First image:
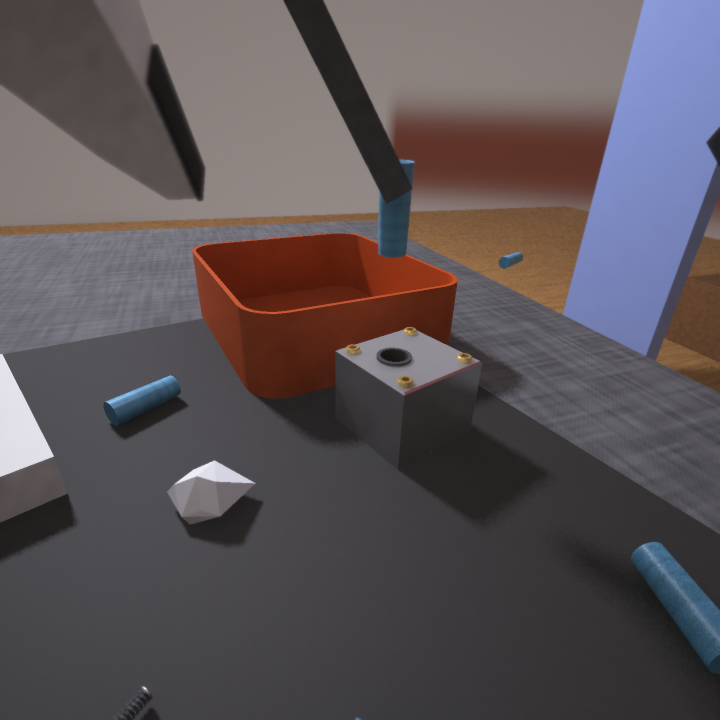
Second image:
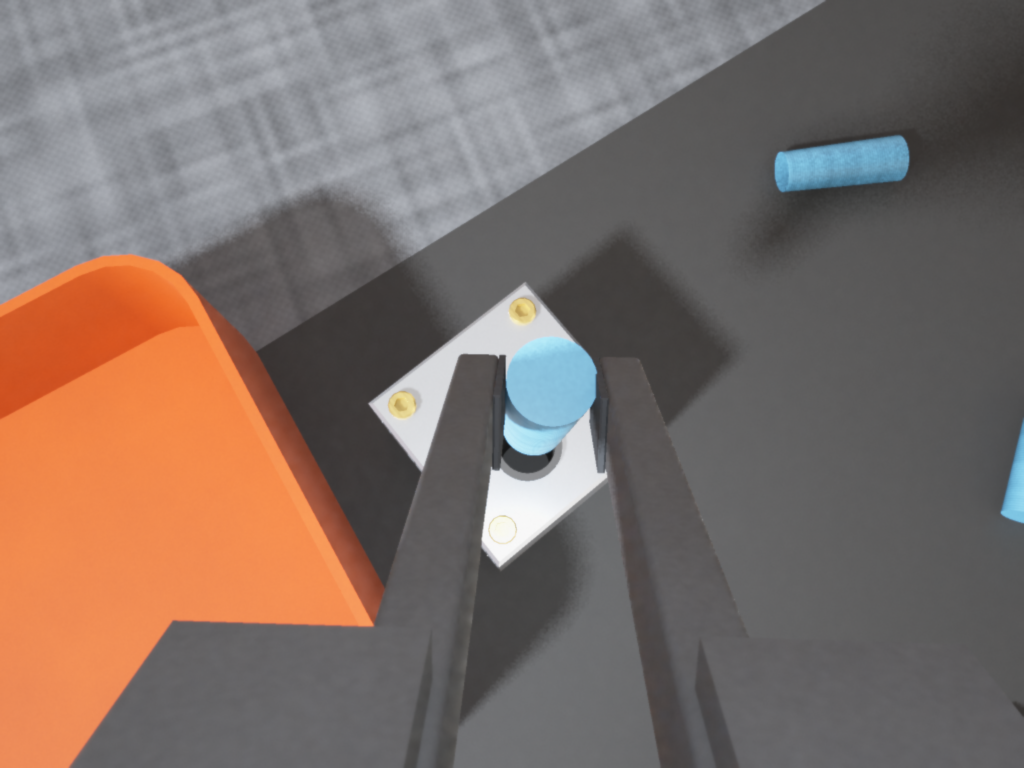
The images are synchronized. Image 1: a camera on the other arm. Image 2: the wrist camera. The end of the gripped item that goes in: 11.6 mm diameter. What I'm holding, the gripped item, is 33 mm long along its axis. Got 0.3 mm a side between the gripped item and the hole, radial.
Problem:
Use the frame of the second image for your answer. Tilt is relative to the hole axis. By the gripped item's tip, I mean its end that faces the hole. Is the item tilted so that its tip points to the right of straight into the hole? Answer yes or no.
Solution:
no
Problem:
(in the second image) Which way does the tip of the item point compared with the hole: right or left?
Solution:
Left
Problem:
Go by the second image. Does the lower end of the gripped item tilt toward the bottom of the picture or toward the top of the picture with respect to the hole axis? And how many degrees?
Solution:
up, 1°
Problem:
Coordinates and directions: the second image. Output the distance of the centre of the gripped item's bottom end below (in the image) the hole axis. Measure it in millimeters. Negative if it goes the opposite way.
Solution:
+3.6
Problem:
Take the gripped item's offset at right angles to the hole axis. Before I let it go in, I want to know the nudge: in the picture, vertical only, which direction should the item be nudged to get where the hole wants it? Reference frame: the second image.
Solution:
Up
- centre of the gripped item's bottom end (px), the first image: [392, 253]
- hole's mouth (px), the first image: [394, 355]
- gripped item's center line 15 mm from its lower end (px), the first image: [394, 213]
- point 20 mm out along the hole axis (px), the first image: [397, 312]
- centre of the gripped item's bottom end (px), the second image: [533, 423]
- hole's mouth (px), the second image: [527, 445]
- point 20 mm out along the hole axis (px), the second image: [529, 428]
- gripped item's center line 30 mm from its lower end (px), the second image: [550, 385]
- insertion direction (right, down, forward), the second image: [0.00, 0.23, 0.97]
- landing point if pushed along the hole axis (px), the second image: [528, 461]
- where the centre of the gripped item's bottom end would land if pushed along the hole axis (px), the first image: [386, 355]
